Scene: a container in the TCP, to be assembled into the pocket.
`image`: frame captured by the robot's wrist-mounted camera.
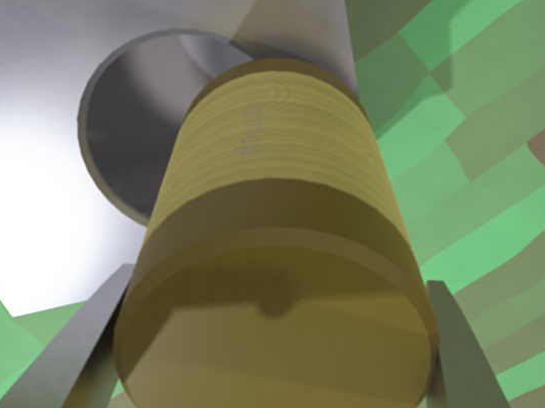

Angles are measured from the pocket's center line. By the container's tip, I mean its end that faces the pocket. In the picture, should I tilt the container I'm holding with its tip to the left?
Yes
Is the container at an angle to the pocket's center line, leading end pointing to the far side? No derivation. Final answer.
Yes
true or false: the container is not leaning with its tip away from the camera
false
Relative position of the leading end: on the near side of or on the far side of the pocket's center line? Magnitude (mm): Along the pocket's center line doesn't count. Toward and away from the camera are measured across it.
1.0 mm to the far side
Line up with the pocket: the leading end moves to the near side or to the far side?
Near side
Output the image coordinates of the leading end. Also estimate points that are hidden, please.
(275, 156)
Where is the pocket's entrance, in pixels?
(190, 146)
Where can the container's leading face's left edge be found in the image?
(185, 150)
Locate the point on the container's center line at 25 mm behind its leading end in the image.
(275, 196)
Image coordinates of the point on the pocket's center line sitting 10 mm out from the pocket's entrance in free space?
(188, 161)
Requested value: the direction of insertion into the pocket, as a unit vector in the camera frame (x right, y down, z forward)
[-0.03, -0.64, 0.77]
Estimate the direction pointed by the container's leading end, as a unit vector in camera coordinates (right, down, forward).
[0.01, -0.62, 0.79]
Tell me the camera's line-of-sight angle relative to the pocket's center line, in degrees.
26
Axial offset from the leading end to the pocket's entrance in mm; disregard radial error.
2.5 mm
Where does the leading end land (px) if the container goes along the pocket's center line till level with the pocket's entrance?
(275, 153)
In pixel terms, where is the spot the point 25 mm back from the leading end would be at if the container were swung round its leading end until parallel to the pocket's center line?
(279, 199)
